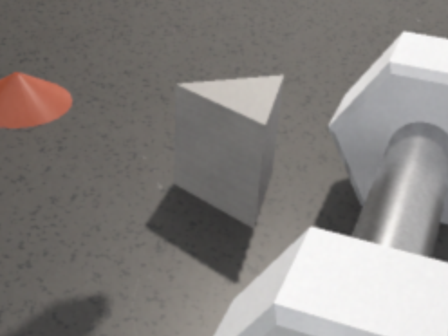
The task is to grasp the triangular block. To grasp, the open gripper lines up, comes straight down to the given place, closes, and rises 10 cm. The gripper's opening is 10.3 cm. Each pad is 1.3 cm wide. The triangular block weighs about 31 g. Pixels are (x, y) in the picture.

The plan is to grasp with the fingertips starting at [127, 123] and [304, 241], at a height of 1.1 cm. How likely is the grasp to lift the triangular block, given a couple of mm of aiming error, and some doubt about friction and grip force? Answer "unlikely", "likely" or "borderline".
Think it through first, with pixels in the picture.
Way in: clear.
The fingers overlap it by 3.4 cm from their tips.
Width at the pads: 4.2 cm
Once gripped, the pads press on it head-on.
Weight: about 31 g
Center of mass: [237, 145], 1.1 cm horizontally from the middle of where it's gripped
The pads can hold that.
Answer: likely
